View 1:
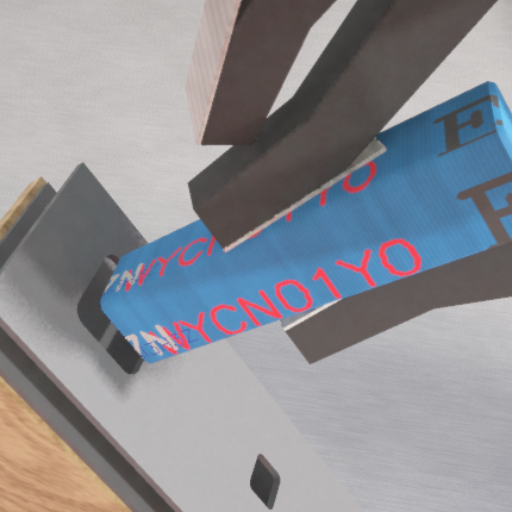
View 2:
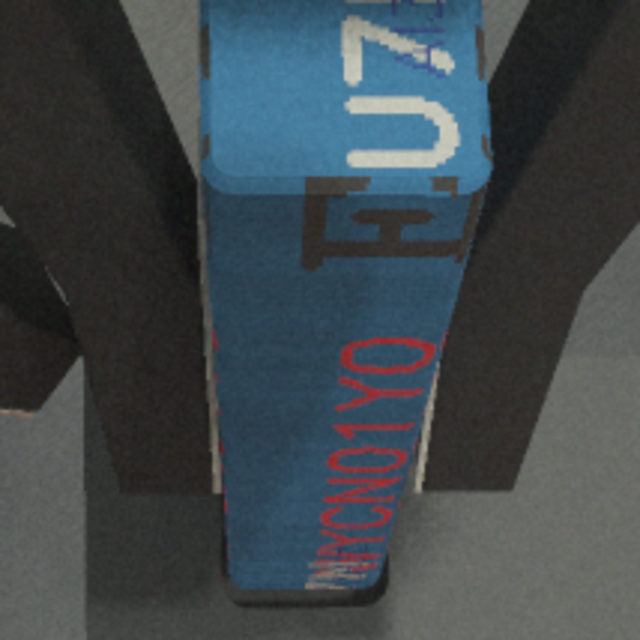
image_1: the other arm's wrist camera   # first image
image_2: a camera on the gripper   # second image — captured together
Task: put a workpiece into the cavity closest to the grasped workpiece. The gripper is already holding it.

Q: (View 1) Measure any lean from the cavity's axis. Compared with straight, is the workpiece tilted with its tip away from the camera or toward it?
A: It's tilted with its tip toward the camera.
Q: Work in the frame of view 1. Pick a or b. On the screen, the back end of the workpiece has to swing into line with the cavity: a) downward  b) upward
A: a
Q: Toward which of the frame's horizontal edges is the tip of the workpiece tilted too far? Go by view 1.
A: Toward the bottom edge
